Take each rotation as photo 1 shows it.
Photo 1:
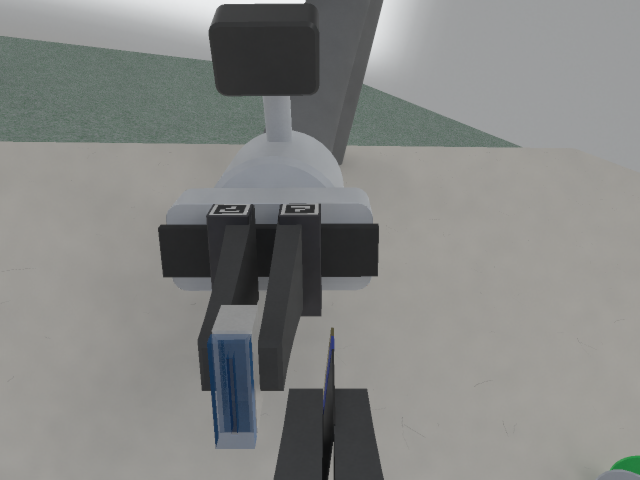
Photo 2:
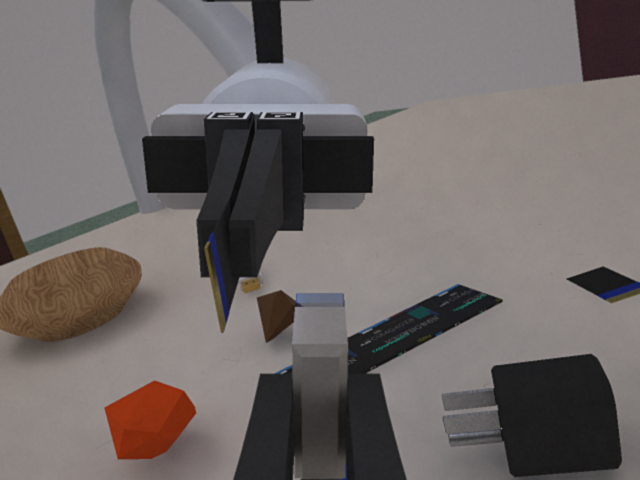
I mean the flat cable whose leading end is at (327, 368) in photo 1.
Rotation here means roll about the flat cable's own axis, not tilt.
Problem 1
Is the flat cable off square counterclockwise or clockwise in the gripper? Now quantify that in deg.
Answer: 6 degrees clockwise

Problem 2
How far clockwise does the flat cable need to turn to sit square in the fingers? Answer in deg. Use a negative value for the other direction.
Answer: -6
